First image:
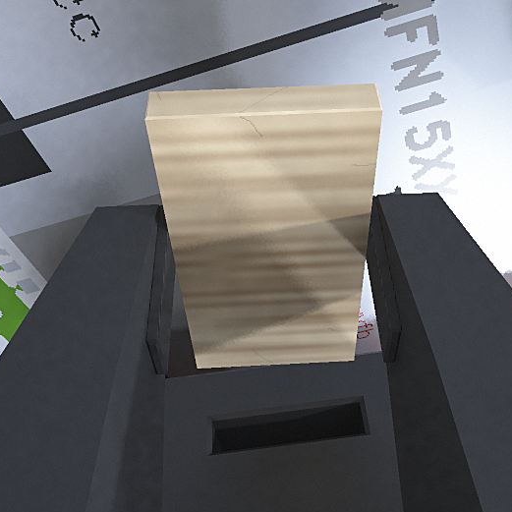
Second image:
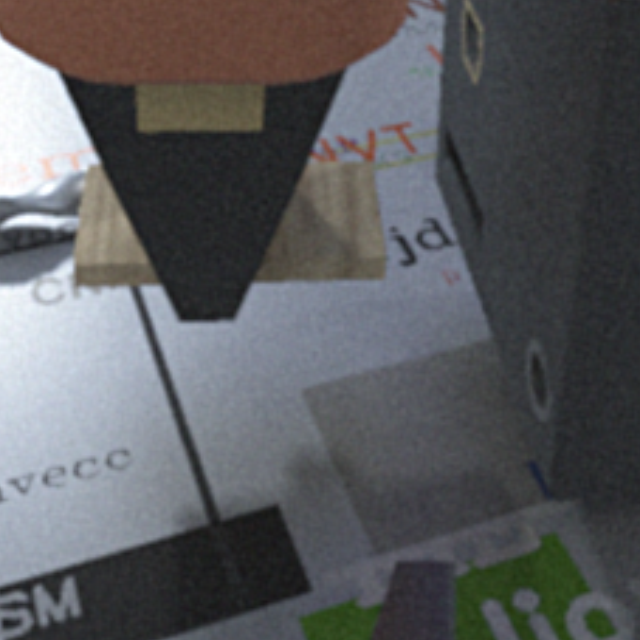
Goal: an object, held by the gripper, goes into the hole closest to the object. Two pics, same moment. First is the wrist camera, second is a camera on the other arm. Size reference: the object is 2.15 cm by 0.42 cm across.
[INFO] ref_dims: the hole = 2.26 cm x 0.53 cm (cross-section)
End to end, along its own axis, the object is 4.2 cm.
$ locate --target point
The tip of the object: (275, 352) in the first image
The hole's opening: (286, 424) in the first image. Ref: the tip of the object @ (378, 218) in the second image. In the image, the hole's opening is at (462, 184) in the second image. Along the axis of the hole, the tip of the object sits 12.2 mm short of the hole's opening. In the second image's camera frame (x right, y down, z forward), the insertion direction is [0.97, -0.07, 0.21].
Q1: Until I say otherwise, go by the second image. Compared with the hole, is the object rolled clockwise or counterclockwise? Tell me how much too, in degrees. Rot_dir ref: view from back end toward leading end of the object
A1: 3° clockwise
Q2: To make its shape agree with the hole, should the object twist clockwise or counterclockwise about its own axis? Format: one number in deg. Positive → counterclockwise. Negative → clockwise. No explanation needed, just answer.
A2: 3
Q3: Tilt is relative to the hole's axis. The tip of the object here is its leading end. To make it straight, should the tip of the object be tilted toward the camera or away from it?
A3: The tip should be tilted 2° away from the camera.
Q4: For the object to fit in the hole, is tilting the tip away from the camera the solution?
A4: Yes
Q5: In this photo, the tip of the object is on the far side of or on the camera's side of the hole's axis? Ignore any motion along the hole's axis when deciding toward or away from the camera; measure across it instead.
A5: far side
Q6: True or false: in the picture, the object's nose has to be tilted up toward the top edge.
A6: True
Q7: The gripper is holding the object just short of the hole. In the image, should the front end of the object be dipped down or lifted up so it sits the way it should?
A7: up
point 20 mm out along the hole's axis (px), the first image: (272, 346)
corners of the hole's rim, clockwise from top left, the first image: (211, 419), (359, 399), (365, 431), (211, 451)
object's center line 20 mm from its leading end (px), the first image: (270, 257)
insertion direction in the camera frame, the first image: [0.09, 0.67, 0.73]
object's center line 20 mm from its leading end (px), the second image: (239, 220)
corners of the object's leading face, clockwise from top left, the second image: (372, 161), (387, 256), (385, 279), (370, 183)
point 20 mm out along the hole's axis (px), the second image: (325, 197)
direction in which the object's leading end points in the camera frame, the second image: [0.99, 0.00, 0.17]
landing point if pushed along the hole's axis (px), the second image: (460, 210)
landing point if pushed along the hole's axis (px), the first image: (283, 398)
